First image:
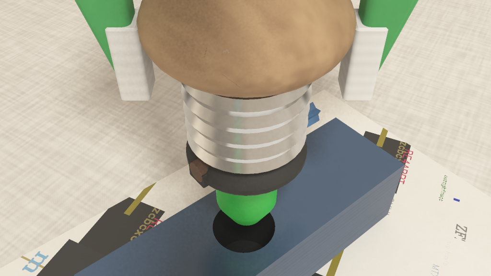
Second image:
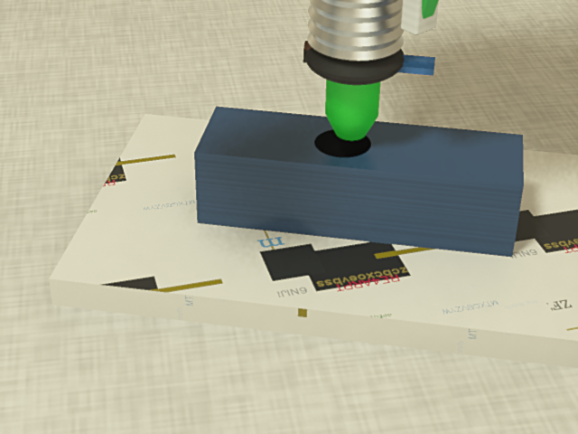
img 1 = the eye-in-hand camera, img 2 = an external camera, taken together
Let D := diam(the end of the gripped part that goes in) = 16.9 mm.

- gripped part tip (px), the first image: [246, 212]
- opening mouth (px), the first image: [243, 225]
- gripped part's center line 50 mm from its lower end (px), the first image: [246, 70]
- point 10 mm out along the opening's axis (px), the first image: [243, 204]
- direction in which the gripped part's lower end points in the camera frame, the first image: [0.00, 0.73, 0.68]
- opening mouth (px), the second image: [342, 143]
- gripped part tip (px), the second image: [350, 132]
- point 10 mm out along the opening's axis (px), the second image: [344, 115]
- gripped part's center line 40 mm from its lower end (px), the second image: [356, 15]
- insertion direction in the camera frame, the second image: [-0.01, 0.83, 0.56]
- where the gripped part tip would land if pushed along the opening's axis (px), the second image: [350, 141]
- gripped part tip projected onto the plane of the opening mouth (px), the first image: [246, 218]
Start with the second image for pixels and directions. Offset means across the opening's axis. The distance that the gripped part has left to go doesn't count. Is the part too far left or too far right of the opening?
right
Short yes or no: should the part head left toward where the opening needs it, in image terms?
Yes
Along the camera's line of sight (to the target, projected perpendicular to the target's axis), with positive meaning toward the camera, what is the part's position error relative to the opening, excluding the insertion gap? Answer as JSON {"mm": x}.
{"mm": -1.3}
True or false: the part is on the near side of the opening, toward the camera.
False
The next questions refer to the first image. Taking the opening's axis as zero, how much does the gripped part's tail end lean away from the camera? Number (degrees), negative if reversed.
0
